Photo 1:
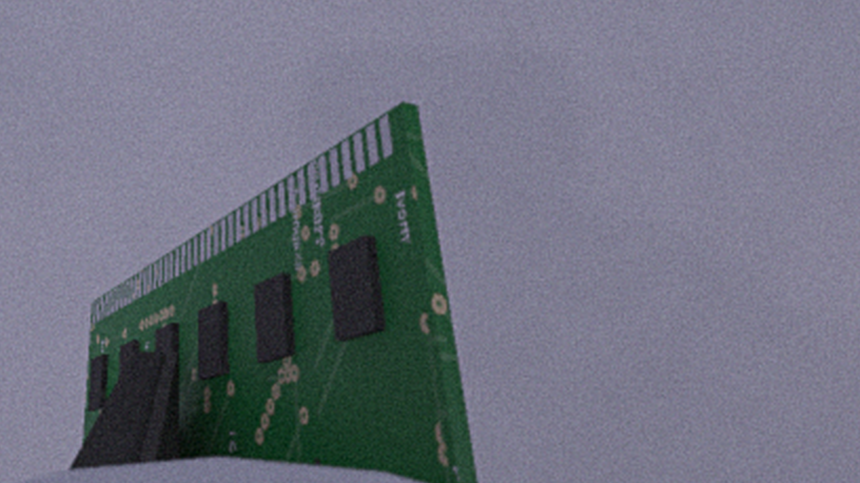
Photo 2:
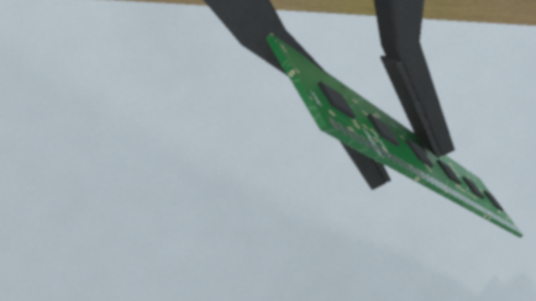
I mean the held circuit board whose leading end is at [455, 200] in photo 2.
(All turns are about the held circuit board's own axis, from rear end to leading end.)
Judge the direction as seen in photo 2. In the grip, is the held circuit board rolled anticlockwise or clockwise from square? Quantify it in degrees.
27° anticlockwise
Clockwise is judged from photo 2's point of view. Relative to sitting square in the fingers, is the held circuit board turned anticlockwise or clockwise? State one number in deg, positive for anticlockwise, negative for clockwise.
27
